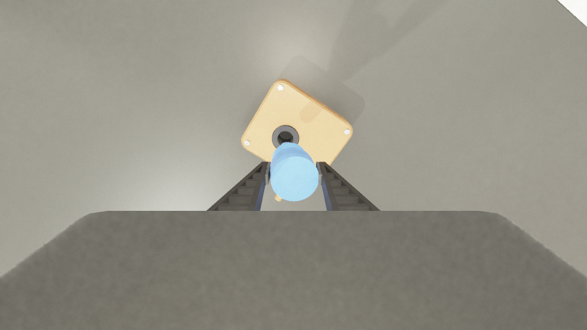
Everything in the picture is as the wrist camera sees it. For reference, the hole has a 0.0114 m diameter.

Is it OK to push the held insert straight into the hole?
No. Swing the held insert's tail end 6° to the left, pivoting on its leading end. Move the held insert 2 mm to the left and 1 mm toward the viewer. Then push it straight in.
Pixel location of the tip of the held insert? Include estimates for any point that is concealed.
(286, 149)
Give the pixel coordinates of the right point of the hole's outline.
(293, 139)
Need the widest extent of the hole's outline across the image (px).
16
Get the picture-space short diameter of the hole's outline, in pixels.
15
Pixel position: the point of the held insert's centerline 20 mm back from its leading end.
(289, 159)
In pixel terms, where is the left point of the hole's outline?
(277, 138)
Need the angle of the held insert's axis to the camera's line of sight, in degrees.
18
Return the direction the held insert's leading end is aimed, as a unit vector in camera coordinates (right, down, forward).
[-0.10, -0.35, 0.93]
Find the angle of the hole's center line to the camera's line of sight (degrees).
16
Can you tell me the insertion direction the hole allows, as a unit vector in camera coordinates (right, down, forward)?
[0.00, -0.36, 0.93]
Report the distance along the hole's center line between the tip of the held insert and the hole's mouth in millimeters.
Can't tell exactly from this far: about 10 to 31 mm. A closer look would settle it.
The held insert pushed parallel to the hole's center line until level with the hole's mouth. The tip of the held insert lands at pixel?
(287, 140)
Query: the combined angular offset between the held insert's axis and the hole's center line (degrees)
6
